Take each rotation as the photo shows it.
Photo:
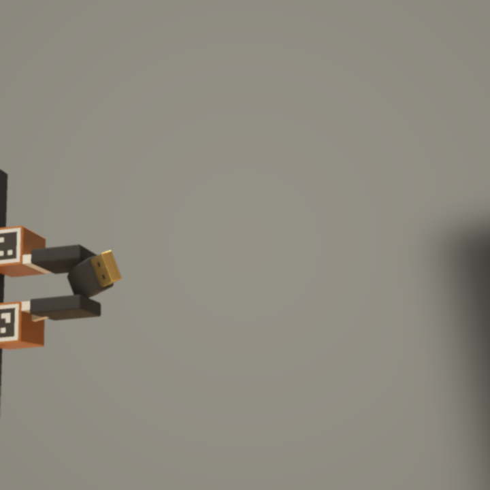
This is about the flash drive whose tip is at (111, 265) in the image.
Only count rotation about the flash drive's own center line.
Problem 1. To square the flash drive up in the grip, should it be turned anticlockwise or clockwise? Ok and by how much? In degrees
21.3° clockwise
